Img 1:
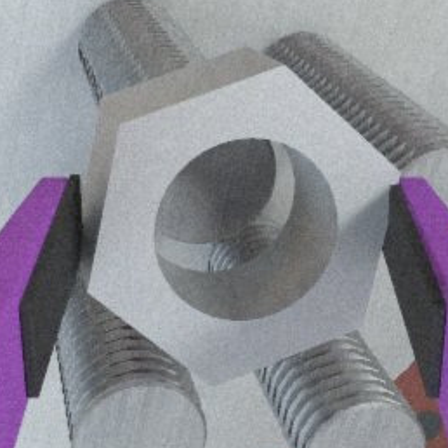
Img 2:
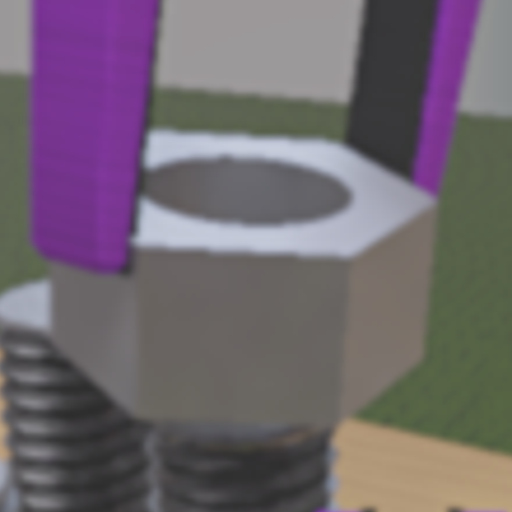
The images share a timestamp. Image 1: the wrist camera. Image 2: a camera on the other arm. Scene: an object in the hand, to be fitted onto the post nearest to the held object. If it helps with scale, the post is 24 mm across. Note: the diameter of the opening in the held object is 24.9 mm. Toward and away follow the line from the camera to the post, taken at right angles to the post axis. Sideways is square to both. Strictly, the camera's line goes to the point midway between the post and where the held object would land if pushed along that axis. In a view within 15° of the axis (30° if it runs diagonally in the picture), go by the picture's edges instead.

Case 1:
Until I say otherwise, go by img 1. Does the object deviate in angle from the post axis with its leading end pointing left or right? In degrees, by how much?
Left, 3 degrees

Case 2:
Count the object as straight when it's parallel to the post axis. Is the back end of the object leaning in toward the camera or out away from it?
toward
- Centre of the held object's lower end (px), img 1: (214, 192)
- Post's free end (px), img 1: (205, 177)
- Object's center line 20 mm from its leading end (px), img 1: (246, 230)
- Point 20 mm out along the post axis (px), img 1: (235, 227)
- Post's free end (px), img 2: (240, 402)
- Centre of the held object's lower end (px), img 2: (238, 353)
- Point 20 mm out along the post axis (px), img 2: (234, 241)
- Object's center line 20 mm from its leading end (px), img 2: (245, 192)
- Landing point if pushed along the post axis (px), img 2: (240, 402)
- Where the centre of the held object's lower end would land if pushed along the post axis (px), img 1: (205, 177)
